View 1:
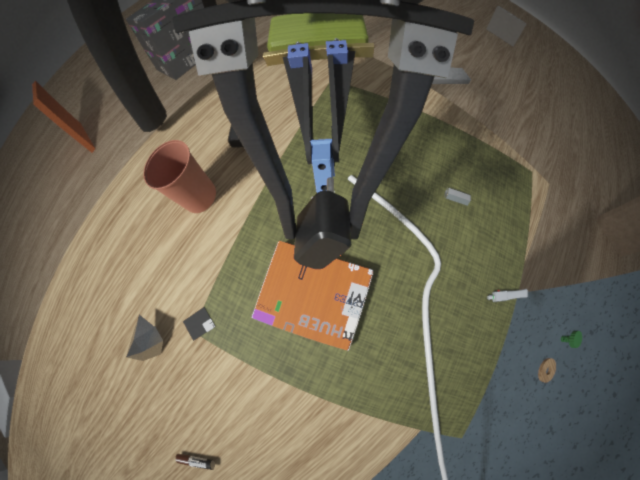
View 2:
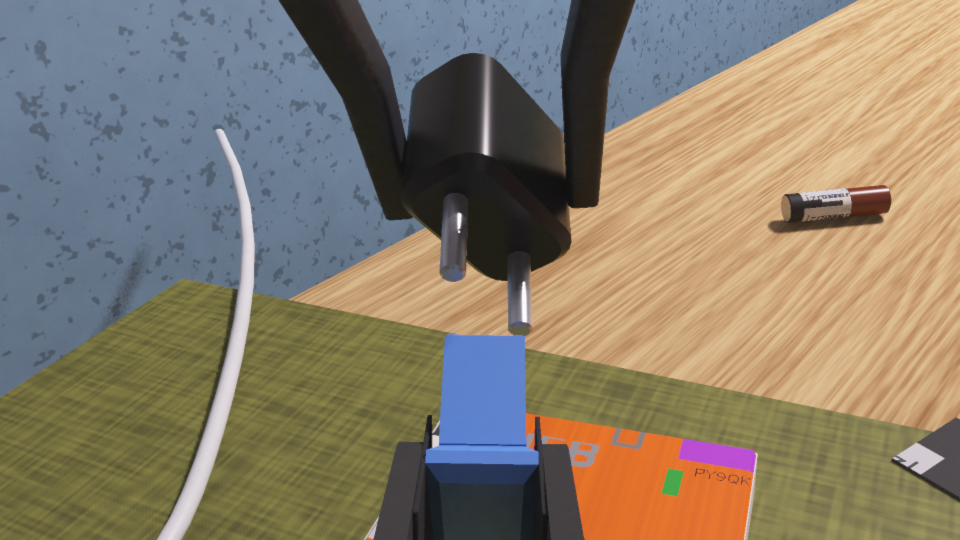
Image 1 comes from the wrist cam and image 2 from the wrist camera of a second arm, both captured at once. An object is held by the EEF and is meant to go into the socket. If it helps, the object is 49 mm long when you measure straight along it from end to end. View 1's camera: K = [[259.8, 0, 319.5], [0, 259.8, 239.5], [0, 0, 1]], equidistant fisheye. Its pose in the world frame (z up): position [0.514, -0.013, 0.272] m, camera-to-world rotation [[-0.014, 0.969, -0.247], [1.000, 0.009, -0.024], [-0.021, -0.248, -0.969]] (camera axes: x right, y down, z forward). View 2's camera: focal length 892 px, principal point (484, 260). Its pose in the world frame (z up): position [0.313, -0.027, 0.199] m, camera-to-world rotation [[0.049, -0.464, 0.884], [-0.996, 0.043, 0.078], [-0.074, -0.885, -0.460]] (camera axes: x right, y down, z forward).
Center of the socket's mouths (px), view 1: (323, 177)
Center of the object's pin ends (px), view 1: (322, 188)
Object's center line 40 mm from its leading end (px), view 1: (321, 240)
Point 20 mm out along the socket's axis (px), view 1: (322, 198)
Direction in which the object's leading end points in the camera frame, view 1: [0.01, -0.81, 0.59]
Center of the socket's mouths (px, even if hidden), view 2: (485, 390)
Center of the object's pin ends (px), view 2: (487, 304)
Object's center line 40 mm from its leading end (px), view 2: (489, 145)
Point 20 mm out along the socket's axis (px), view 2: (487, 293)
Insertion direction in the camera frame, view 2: [-0.02, 0.75, -0.66]
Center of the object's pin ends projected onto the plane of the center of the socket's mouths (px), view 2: (486, 378)
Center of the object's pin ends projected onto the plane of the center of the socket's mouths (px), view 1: (322, 173)
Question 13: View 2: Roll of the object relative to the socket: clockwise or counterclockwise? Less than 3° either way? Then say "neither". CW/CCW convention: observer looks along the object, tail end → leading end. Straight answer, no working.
Clockwise
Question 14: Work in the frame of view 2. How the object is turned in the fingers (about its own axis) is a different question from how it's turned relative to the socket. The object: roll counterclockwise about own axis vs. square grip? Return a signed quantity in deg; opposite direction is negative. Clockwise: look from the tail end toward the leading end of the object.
-31
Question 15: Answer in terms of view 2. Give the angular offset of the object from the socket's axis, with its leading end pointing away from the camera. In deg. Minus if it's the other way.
0
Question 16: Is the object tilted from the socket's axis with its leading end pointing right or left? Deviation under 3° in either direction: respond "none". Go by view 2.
none
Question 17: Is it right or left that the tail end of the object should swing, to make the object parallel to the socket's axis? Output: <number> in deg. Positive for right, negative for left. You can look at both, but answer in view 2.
1
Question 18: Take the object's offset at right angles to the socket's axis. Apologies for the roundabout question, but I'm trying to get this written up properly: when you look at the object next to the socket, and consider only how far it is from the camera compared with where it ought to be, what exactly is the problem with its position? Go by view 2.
It's too close to the camera
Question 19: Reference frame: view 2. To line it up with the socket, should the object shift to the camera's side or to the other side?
the other side
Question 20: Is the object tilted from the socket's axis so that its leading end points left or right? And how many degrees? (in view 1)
Left, 1°
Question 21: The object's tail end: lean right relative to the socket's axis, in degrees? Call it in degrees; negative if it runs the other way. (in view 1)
1
